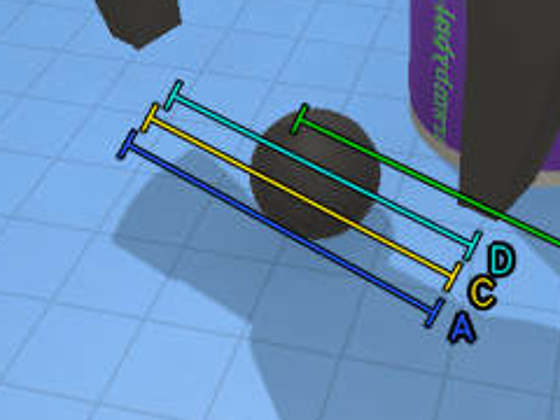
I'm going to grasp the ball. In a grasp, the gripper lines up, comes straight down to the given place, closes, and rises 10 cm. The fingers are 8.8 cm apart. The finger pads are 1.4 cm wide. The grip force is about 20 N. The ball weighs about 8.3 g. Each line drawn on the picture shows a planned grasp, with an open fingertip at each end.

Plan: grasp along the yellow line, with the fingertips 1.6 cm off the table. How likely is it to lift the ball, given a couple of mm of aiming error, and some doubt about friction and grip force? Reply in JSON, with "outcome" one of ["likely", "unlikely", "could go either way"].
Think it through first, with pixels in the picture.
Open fingertips: (149, 117) and (453, 276)
Way in: clear.
The fingers overlap it by 1.4 cm from their tips.
Width at the pads: 2.8 cm
Once gripped, the pads press on it about 15° from head-on.
Weight: about 8.3 g
Center of mass: (315, 174), 0.8 cm horizontally from the middle of where it's gripped
The pads can hold that.
Answer: {"outcome": "likely"}
